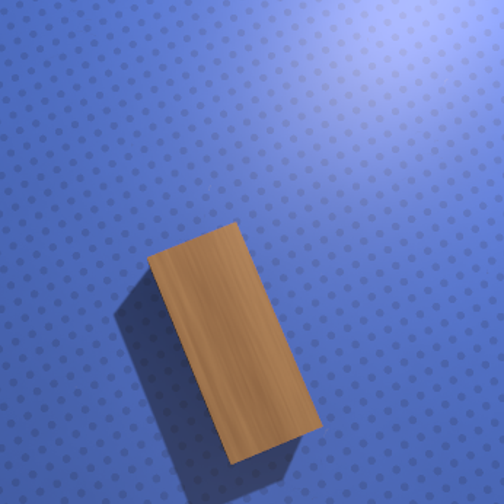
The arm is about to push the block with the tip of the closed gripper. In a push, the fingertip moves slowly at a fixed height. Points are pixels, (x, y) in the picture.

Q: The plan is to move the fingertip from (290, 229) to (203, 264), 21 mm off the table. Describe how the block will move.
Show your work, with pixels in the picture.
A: In the picture, it goes mostly left.
The center of mass is at (231, 341).
The push's line passes above the center of mass.
Pushing left, above the center of mass, turns it counterclockwise.
Answer: It slides, and turns counterclockwise by about 25° (seen from above).
